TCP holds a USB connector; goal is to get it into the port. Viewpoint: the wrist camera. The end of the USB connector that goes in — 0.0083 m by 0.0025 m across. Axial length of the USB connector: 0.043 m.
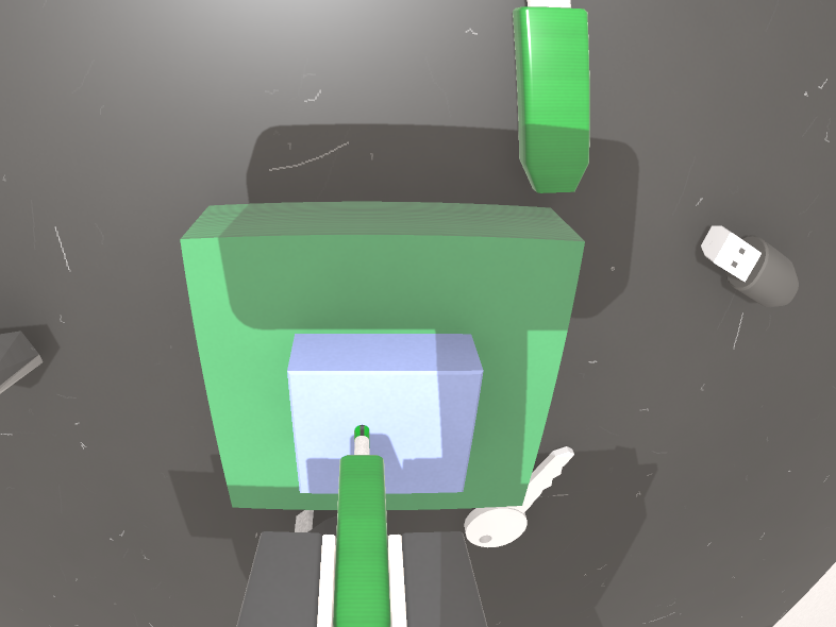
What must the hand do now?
It's lined up and straight, so push it straight in.
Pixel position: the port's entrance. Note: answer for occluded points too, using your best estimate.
(362, 442)
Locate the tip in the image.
(361, 452)
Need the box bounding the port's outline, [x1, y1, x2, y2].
[354, 425, 369, 459]
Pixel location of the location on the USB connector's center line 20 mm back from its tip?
(361, 543)
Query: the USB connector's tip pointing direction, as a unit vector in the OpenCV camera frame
[0.00, -0.54, 0.84]
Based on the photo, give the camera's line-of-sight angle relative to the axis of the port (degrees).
42.0
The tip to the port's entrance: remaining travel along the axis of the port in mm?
2.5 mm
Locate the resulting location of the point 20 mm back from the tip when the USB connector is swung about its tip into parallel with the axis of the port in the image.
(361, 543)
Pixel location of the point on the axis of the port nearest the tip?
(362, 452)
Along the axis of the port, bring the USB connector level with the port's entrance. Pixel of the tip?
(361, 443)
